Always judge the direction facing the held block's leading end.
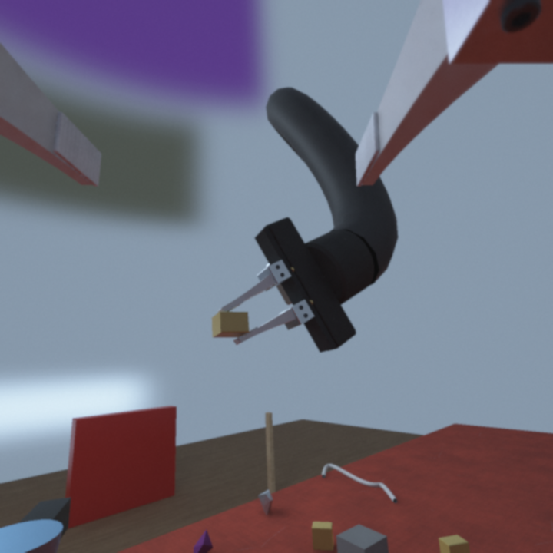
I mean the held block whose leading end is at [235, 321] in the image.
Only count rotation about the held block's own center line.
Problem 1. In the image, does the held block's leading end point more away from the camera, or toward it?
Toward

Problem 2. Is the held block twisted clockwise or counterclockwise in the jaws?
Clockwise
